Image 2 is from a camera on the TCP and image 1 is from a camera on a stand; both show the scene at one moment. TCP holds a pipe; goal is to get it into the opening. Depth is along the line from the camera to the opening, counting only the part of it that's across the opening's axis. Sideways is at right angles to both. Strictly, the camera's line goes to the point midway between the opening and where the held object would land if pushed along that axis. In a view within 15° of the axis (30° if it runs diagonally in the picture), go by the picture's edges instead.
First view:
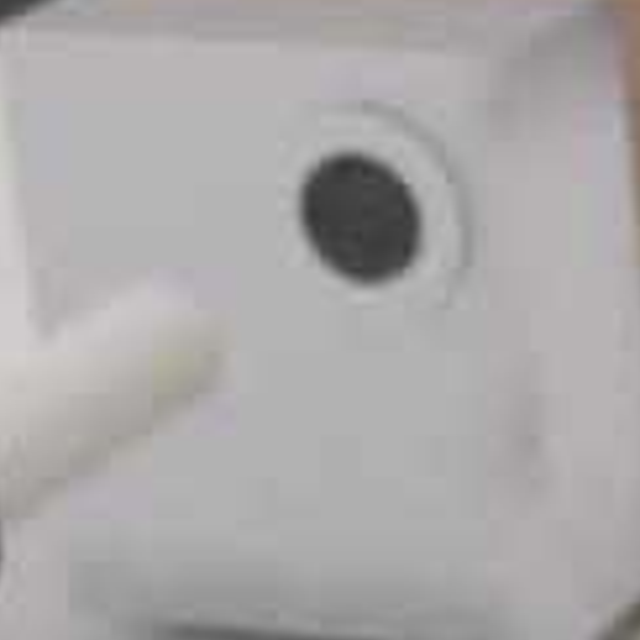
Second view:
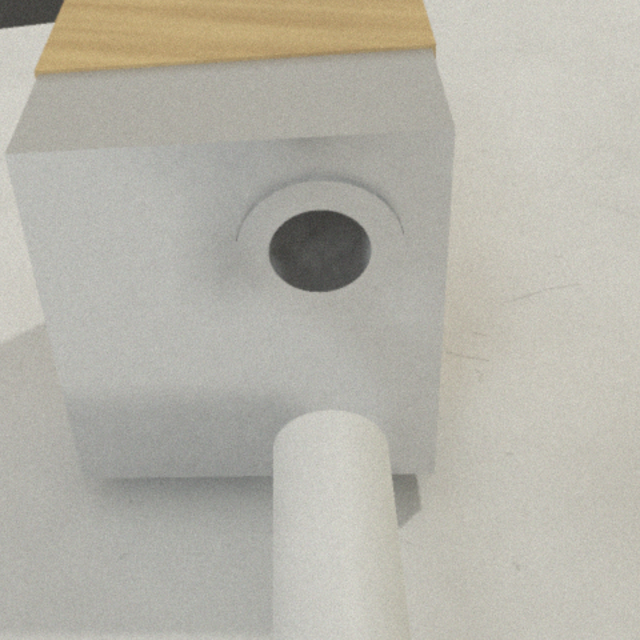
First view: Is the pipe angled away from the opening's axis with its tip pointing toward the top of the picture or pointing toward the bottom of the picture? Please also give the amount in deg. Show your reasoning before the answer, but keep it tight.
Tip at (162, 346)
30 mm back along its center line: (14, 444)
If it were straight, that would be at (14, 442)
The difference has a component of 1.9 px toward the bottom of the picture
At about 9.32 px/mm, that's 1.9 / 9.32 = 0.2 mm
Its back end leans asin(0.2 / 30) = 0° that way
=> 0°
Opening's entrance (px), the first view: (360, 218)
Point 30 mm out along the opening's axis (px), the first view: (232, 302)
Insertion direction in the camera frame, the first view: [0.36, -0.28, 0.89]
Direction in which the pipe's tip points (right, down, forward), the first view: [0.36, -0.29, 0.89]
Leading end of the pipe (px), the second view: (330, 450)
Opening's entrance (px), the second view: (319, 252)
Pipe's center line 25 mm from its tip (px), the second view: (340, 616)
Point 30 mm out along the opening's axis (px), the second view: (326, 374)
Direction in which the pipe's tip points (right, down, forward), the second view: [0.08, -0.60, 0.80]
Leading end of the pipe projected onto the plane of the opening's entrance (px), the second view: (318, 252)
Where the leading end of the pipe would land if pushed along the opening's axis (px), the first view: (359, 218)
